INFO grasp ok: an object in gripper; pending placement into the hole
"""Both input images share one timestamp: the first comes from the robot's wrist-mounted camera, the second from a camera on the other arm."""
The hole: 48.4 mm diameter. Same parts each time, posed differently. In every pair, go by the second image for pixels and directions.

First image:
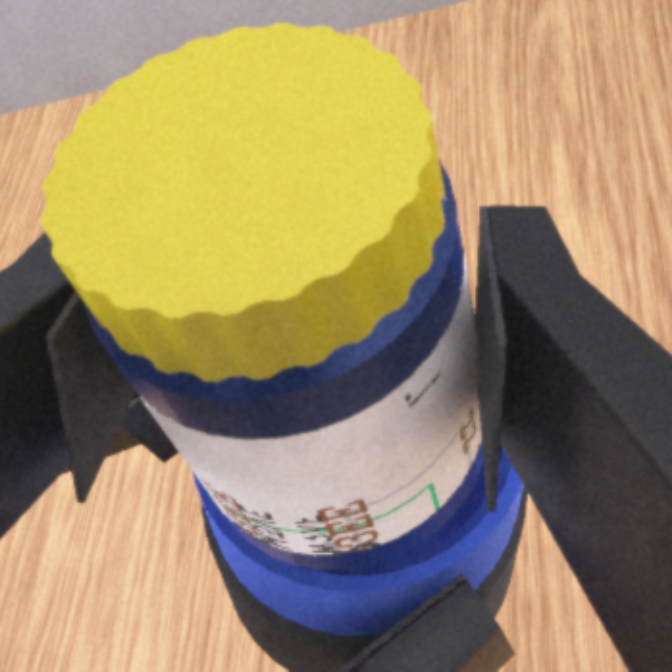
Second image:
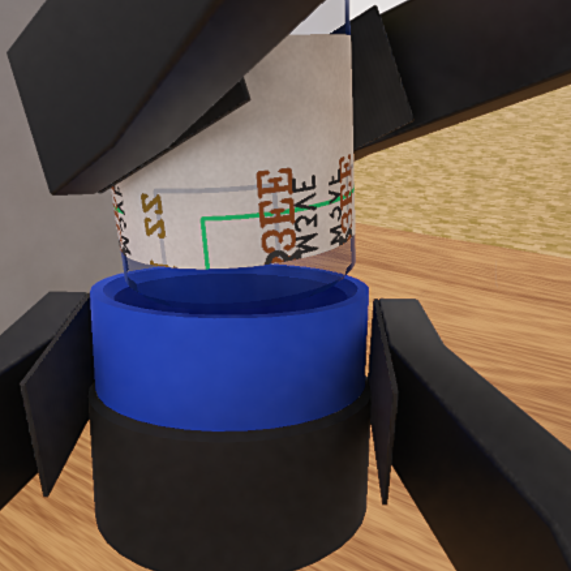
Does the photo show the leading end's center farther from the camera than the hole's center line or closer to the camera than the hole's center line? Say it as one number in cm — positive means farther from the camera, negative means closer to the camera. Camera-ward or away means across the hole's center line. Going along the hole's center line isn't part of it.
-0.39

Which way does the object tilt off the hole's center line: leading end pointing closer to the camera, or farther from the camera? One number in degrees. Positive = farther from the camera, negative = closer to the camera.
6.8
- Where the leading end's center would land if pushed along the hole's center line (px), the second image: [242, 288]

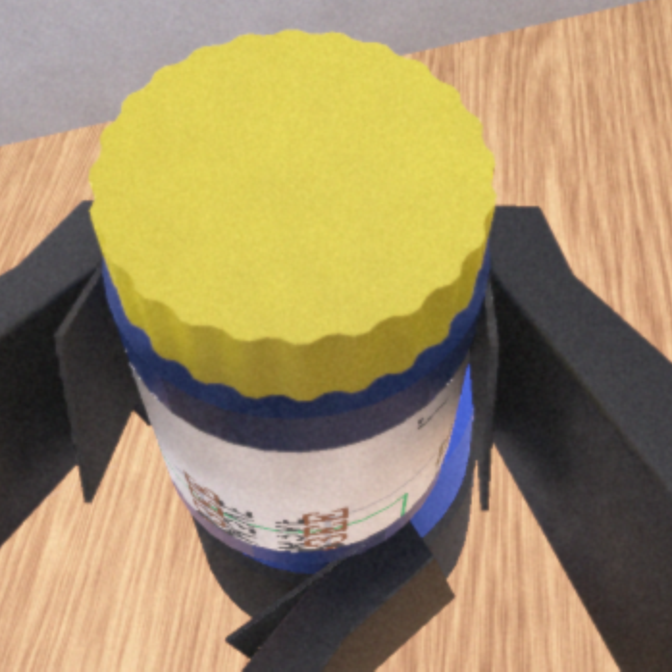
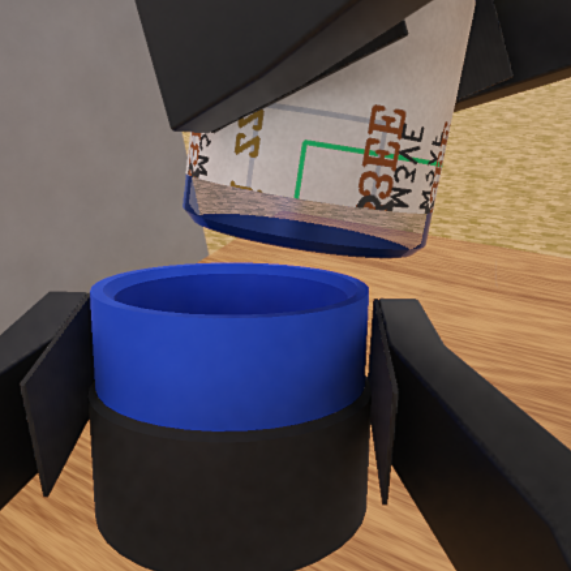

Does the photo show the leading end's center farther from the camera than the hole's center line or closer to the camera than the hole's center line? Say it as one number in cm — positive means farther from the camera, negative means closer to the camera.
-1.05

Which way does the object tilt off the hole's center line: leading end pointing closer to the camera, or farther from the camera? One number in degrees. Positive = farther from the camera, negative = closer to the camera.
1.2
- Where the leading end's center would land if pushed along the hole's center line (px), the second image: [302, 295]

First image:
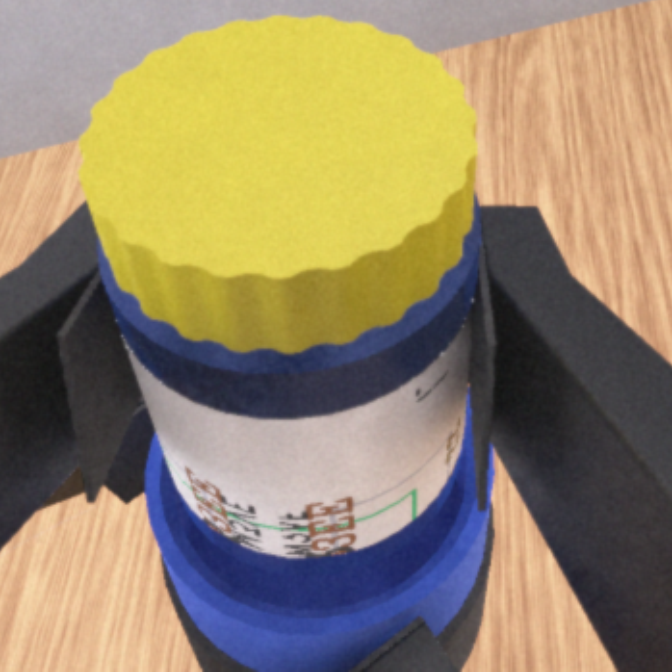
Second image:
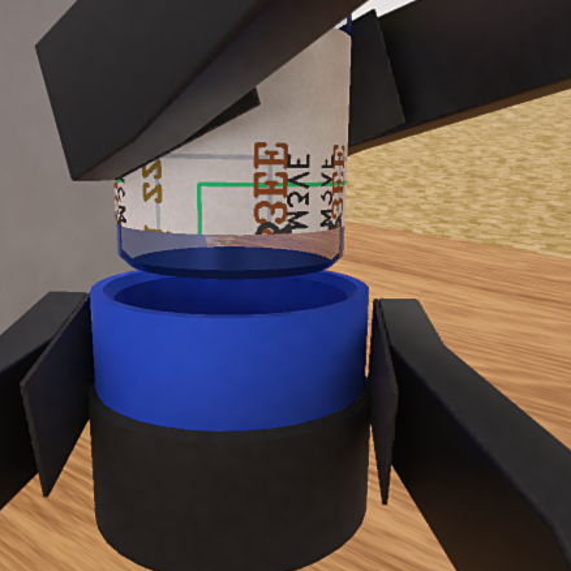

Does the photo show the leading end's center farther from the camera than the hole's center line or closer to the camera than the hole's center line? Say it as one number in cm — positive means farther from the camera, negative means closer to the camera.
0.00

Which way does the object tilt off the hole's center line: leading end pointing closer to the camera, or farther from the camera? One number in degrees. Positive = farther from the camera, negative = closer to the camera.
0.0
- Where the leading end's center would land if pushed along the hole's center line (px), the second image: [232, 284]

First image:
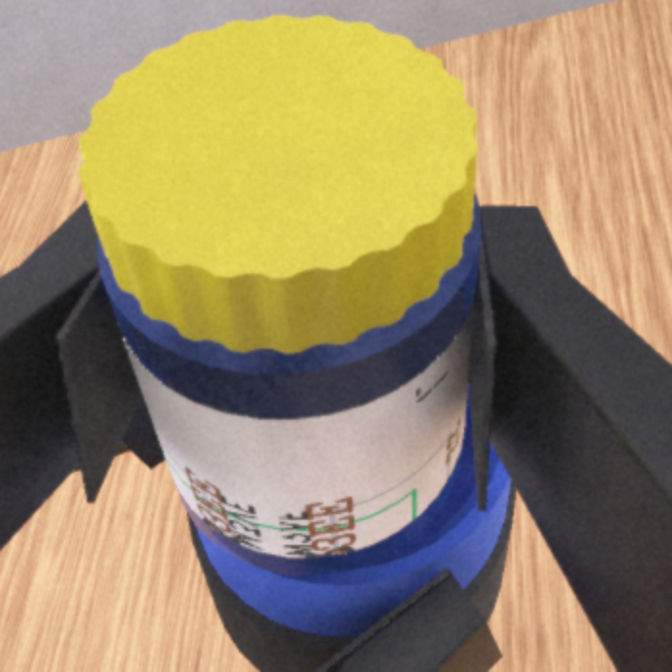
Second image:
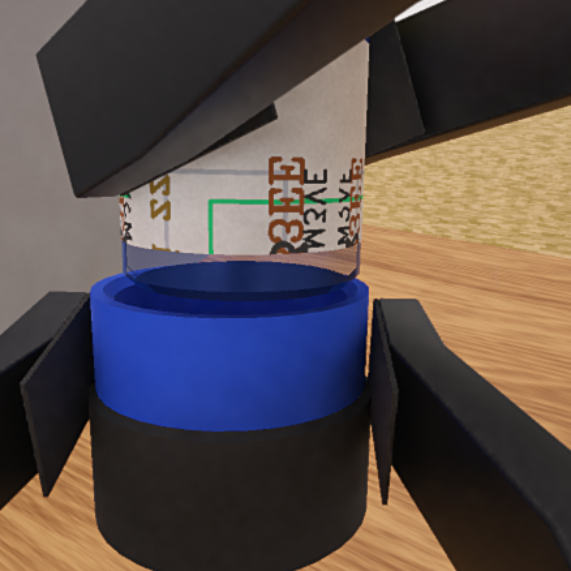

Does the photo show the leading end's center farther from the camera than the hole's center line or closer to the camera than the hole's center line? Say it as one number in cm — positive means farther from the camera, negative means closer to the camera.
-0.72

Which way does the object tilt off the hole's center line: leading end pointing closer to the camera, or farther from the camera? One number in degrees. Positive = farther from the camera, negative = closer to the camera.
0.0
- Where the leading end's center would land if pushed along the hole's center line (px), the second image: [243, 291]

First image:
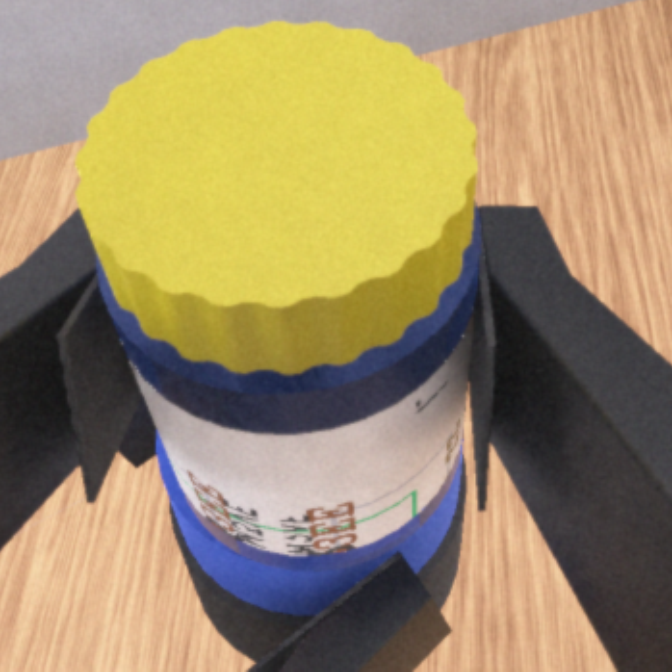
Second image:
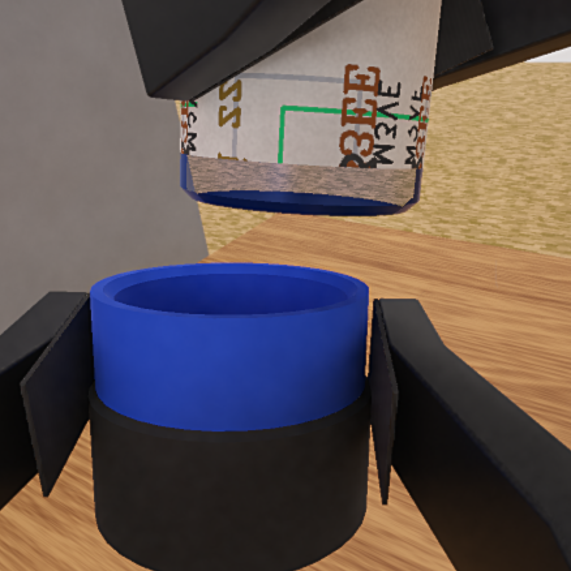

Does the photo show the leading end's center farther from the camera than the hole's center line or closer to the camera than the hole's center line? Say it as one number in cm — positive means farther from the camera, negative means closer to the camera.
-0.59

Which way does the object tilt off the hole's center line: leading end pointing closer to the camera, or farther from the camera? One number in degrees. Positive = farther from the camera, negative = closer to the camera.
2.0
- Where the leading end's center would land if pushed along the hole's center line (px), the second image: [297, 291]

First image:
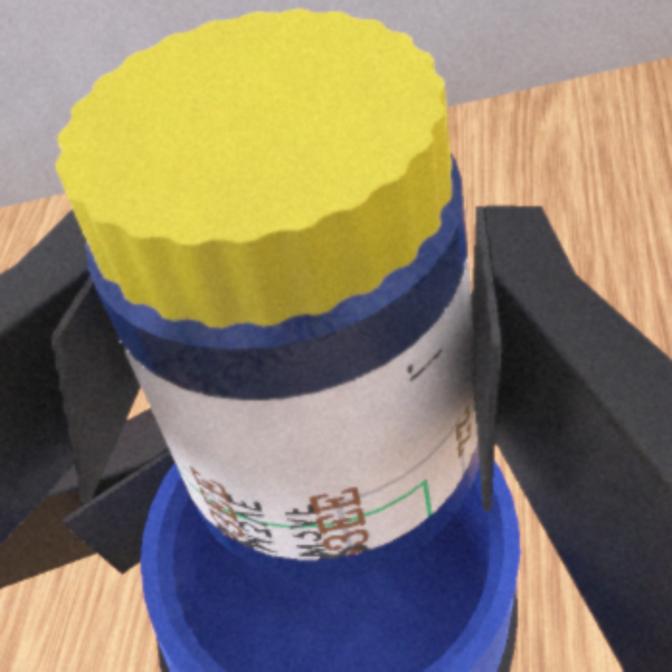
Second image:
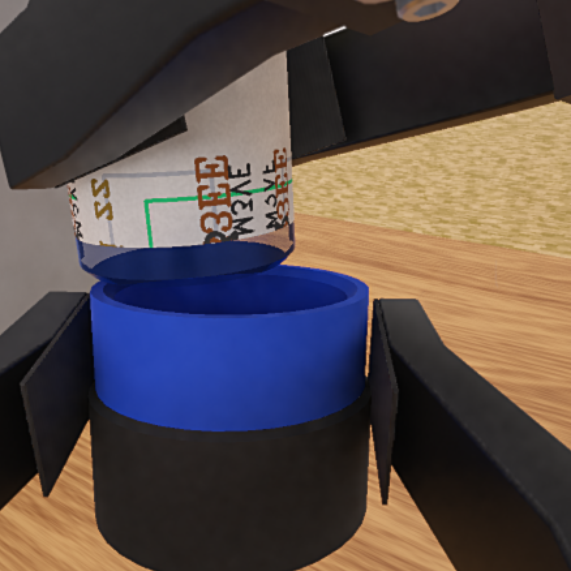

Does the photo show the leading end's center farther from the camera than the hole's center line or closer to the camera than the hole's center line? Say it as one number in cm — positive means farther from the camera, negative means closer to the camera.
0.81

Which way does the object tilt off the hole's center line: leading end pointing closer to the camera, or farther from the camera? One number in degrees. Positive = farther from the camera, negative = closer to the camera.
4.0
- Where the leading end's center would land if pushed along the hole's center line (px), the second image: [191, 277]
